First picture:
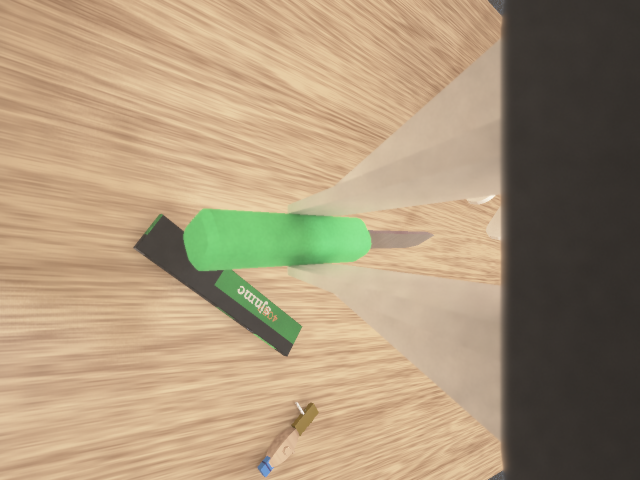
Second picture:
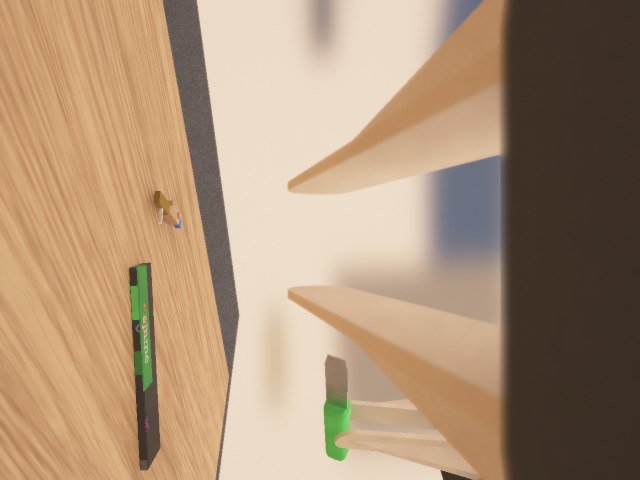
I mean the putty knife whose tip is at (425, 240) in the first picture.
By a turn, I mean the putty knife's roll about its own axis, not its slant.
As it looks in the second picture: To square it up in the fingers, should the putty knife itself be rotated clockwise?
no
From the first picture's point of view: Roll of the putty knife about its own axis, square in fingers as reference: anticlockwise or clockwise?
anticlockwise
